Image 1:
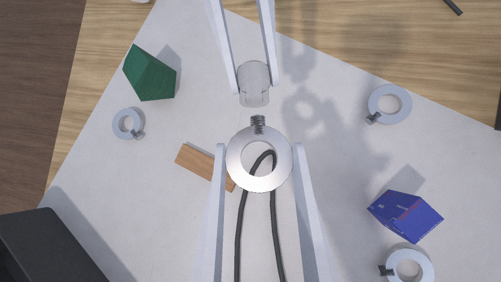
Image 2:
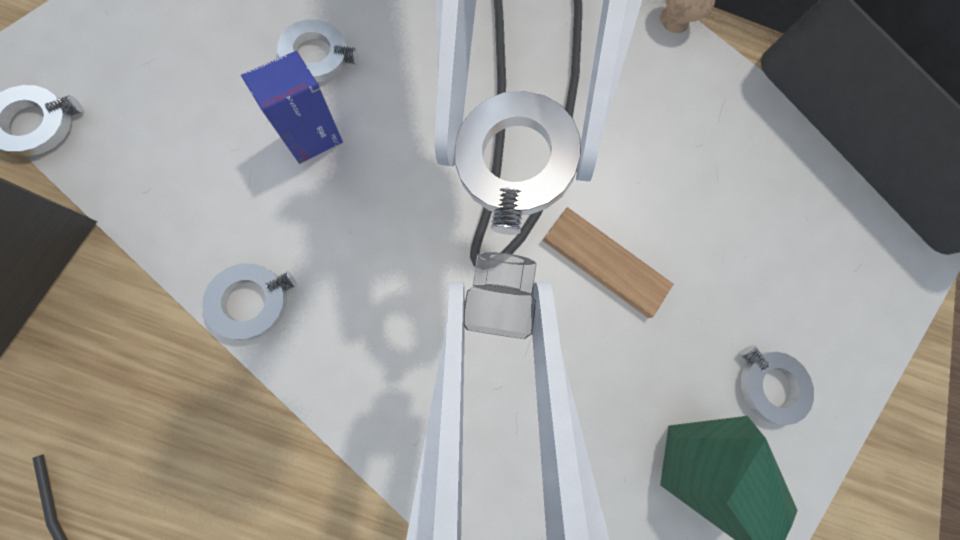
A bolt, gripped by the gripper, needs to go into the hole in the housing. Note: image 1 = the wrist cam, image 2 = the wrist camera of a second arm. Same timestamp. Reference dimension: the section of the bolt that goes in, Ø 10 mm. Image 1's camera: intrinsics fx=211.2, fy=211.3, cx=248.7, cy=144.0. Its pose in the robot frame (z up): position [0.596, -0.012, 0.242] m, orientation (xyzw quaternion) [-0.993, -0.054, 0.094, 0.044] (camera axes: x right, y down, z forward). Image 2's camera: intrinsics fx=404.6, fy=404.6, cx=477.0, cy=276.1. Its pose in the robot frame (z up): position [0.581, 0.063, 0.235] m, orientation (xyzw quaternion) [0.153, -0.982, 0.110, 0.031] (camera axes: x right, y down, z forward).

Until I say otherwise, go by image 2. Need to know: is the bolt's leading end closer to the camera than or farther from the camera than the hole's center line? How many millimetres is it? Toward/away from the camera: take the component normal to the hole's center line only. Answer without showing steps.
1.4 mm farther
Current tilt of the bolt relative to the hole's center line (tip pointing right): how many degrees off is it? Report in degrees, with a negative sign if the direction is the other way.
0
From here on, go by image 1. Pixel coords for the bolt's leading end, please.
[257, 116]
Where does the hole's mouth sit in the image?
[254, 102]
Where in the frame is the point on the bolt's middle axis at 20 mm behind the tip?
[258, 147]
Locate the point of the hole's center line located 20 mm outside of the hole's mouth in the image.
[254, 132]
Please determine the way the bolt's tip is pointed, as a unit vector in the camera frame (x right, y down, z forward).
[-0.02, -0.98, 0.20]
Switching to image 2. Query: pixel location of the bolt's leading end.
[505, 231]
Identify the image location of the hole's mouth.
[507, 258]
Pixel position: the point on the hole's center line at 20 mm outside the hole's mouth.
[516, 198]
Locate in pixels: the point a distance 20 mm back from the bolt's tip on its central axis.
[513, 172]
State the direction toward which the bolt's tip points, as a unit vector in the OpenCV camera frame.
[-0.15, 0.98, -0.13]
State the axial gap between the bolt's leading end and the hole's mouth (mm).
9.2
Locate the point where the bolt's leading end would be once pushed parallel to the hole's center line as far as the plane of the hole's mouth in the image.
[501, 258]
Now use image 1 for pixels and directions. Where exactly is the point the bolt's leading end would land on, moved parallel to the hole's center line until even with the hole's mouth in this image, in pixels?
[257, 103]
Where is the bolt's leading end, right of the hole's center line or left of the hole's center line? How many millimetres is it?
1.9 mm right
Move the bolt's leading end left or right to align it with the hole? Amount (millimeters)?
1.9 mm left
